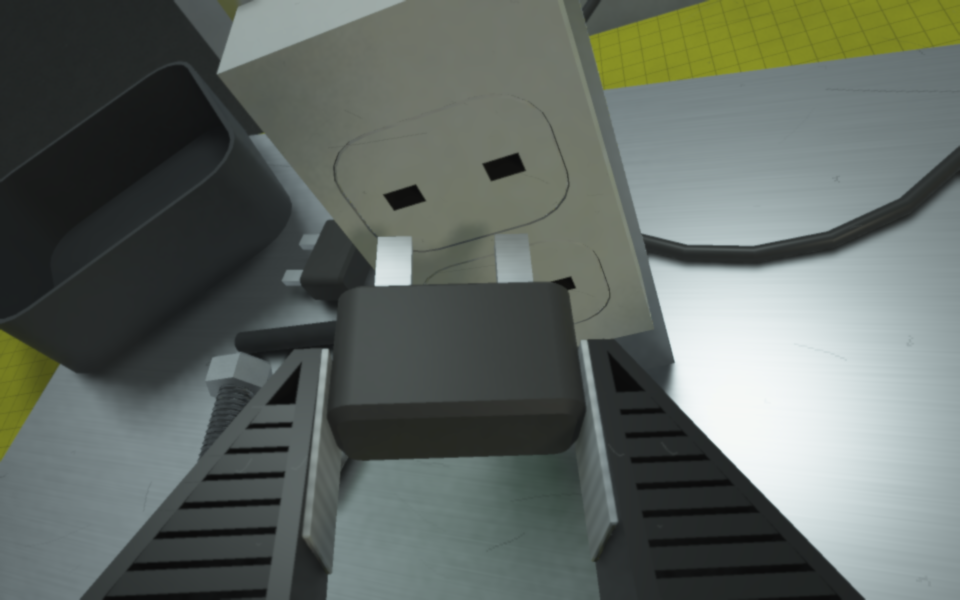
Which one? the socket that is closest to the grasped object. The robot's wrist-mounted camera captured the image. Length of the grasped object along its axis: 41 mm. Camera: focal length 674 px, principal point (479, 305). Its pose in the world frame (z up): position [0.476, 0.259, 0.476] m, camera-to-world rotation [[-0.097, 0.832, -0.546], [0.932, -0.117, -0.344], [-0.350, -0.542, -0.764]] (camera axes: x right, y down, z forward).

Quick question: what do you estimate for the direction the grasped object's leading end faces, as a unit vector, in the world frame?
[-0.99, -0.15, 0.00]
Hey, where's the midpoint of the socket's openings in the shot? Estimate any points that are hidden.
(453, 182)
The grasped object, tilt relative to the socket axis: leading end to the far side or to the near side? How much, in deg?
0 deg
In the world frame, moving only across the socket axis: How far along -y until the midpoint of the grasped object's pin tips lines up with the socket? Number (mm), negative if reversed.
-0.5
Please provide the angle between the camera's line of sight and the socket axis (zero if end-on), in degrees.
43
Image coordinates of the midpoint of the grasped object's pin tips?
(453, 240)
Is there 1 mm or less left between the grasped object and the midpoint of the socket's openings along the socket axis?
no
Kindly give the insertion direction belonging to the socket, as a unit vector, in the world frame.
[-0.99, -0.15, 0.00]
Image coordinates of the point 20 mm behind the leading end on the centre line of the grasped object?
(455, 326)
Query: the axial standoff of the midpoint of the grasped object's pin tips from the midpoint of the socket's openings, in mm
15.3
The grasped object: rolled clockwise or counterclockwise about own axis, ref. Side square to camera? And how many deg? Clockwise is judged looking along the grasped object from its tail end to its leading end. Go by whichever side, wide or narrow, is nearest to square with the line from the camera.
0 deg
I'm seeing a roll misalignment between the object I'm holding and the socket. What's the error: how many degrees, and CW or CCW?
21° CW
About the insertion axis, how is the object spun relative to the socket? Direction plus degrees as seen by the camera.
CW 21°
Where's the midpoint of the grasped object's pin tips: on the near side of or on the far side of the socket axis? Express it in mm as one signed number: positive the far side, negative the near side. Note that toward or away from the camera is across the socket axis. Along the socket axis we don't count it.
+0.5
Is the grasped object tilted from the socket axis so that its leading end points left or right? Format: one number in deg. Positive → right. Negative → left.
0
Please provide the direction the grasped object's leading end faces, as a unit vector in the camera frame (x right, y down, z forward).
[-0.04, -0.81, 0.59]
